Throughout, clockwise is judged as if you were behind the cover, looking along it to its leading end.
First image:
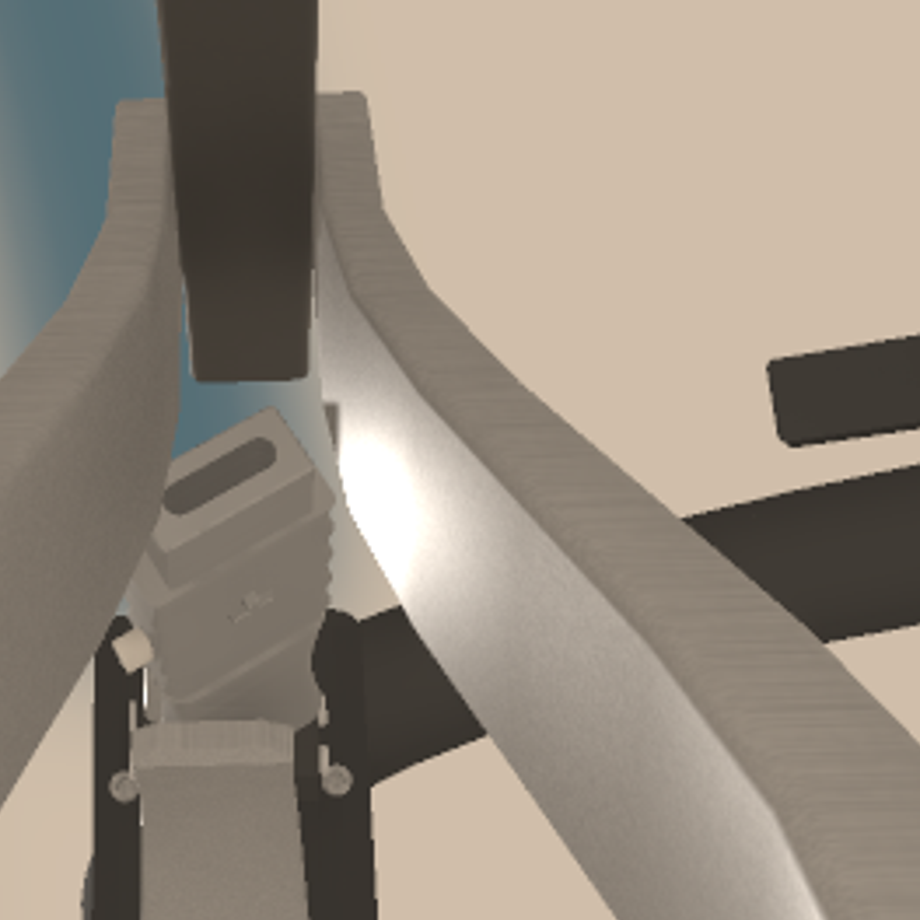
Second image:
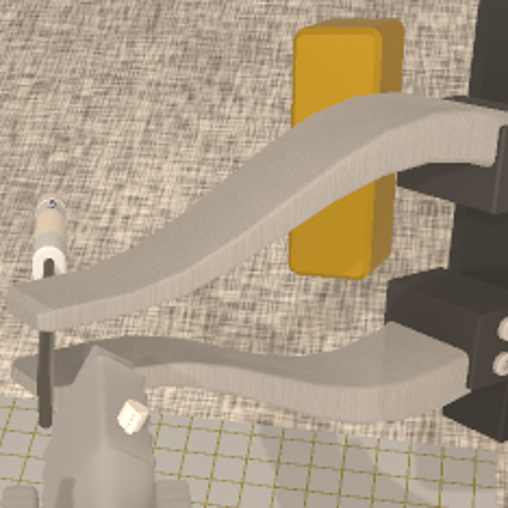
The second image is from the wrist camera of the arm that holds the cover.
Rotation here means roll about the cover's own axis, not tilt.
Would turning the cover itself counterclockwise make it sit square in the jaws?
Yes
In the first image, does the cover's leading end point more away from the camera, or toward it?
Toward
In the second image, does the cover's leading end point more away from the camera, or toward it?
Away
